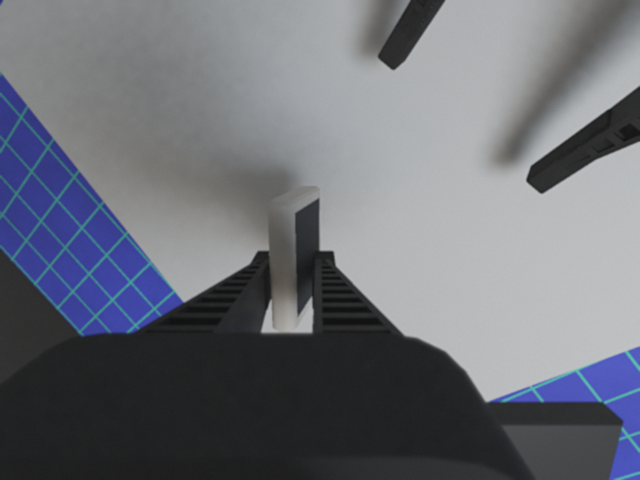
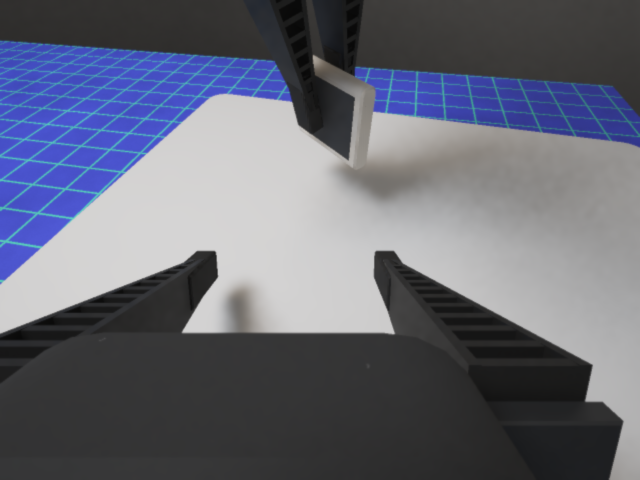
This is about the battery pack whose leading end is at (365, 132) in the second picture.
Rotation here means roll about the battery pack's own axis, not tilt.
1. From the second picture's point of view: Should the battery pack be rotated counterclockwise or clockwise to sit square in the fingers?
counterclockwise
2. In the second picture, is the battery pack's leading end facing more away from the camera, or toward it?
toward
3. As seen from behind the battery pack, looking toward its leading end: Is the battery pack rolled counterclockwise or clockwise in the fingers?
counterclockwise
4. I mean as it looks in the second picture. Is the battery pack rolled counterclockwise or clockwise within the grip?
clockwise
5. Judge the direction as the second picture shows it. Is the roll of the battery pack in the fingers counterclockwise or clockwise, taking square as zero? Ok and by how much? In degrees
14° clockwise
